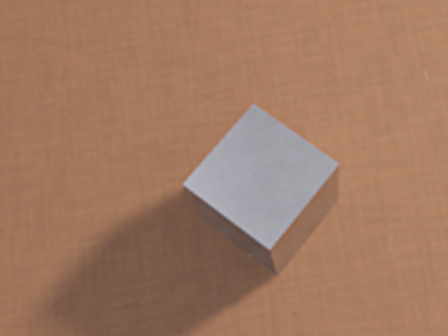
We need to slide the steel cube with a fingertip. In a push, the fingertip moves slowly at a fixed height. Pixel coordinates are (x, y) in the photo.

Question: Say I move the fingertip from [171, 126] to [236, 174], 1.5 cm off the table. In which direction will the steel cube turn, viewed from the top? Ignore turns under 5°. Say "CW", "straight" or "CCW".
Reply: straight
